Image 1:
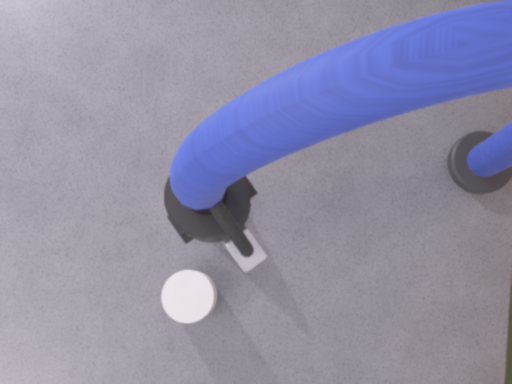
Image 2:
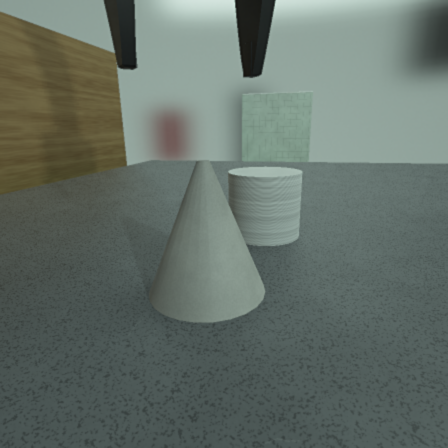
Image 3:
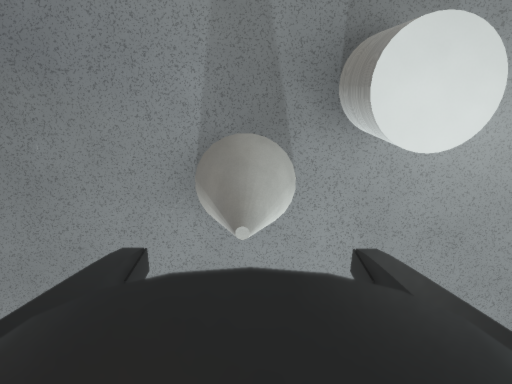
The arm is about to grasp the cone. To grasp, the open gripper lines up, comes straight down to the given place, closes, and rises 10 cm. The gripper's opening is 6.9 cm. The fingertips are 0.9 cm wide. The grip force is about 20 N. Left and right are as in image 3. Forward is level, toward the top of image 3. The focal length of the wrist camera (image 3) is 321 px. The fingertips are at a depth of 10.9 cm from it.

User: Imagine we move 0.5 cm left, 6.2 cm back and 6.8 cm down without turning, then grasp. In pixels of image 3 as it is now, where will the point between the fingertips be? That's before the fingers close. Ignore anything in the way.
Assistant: (242, 290)

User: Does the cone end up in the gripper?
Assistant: No.

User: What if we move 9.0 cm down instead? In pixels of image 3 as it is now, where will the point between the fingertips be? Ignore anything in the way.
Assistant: (251, 182)

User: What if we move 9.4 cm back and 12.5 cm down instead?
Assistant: (251, 281)

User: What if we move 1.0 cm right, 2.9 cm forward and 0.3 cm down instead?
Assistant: (279, 175)

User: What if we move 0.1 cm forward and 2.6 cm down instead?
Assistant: (250, 224)
